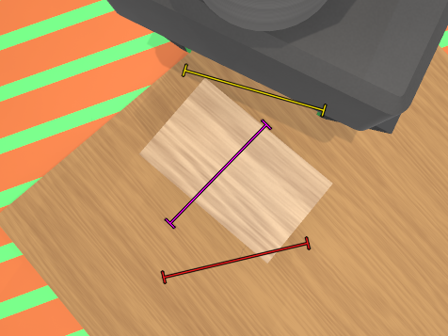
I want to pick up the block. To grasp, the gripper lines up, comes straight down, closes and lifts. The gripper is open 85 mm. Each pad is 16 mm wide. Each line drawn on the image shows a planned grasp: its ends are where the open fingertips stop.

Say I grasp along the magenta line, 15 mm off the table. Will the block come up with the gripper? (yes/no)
yes
